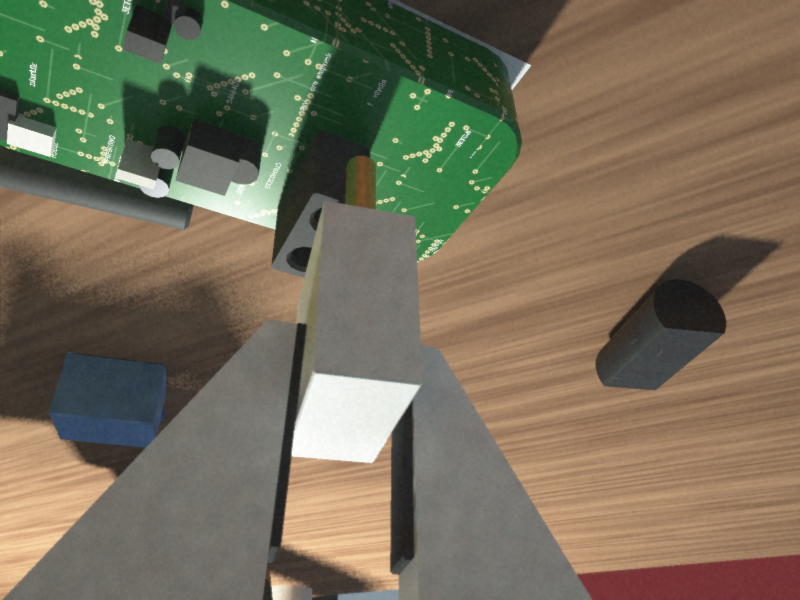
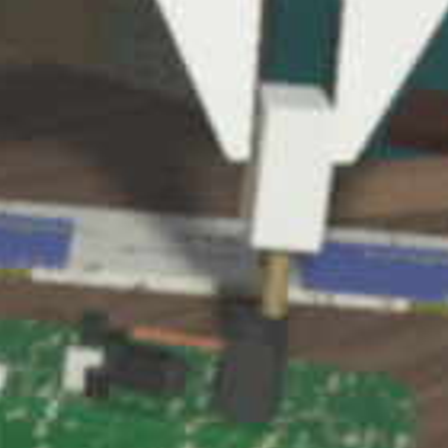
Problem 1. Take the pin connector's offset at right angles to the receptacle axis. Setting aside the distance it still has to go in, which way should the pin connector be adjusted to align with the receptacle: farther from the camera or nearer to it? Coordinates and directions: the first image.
Farther

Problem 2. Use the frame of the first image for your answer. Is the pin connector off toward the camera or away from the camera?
toward the camera

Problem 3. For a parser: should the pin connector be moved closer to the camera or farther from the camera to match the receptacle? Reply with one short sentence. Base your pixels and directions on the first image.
It should be moved farther from the camera.

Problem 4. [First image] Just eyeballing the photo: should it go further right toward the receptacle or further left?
It should go further left.

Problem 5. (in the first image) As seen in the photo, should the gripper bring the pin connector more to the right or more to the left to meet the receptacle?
It should bring it more to the left.

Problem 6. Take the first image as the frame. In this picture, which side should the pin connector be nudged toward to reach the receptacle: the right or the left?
It should be nudged toward the left.

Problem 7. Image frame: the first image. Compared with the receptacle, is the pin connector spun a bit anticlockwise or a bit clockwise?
anticlockwise
